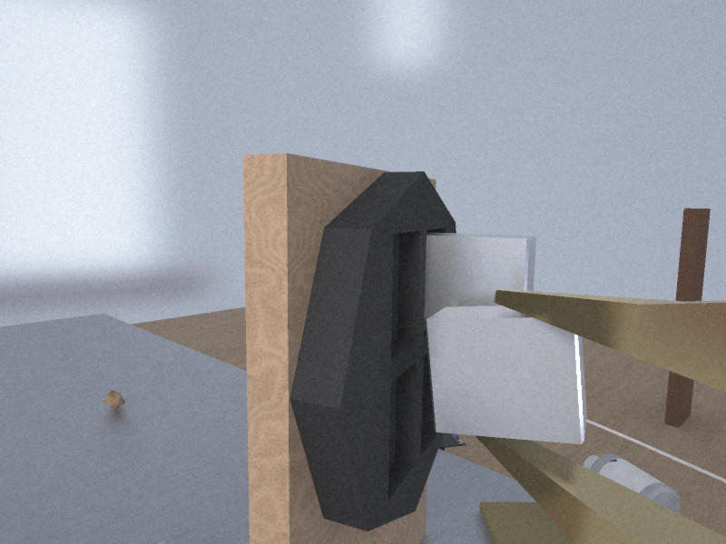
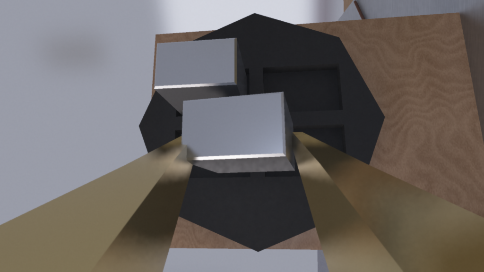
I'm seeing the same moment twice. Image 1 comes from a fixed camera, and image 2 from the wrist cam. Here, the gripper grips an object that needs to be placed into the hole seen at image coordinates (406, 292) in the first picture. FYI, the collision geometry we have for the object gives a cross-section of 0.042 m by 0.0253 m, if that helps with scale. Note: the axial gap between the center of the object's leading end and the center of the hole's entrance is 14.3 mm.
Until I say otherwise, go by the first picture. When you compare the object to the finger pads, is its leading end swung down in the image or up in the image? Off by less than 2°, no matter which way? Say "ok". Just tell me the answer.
down
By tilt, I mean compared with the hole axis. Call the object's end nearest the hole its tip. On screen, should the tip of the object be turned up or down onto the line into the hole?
up
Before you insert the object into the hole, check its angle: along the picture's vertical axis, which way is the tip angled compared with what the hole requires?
Down
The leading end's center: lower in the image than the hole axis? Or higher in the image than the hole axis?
lower
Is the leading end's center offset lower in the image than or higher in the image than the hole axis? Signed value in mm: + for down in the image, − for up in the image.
27.2
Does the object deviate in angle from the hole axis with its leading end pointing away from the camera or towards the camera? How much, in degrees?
away, 2°
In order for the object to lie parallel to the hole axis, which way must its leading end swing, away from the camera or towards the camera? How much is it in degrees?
towards, 2°
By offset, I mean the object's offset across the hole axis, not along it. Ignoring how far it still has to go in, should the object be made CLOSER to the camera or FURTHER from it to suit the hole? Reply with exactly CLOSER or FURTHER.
CLOSER
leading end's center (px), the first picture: [438, 366]
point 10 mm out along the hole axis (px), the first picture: [430, 294]
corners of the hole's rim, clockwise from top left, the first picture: [393, 233], [420, 230], [417, 341], [390, 360]
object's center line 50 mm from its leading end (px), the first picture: [579, 370]
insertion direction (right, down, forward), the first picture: [-0.91, -0.06, 0.42]
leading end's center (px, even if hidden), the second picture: [255, 149]
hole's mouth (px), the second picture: [211, 152]
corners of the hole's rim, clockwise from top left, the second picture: [175, 130], [249, 127], [250, 177], [173, 178]
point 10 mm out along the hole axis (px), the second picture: [207, 149]
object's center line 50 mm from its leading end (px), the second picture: [231, 126]
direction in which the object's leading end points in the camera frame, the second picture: [0.23, 0.22, 0.95]
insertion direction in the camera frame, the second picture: [0.12, 0.22, 0.97]
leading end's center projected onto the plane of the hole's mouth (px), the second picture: [257, 153]
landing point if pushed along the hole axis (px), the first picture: [403, 361]
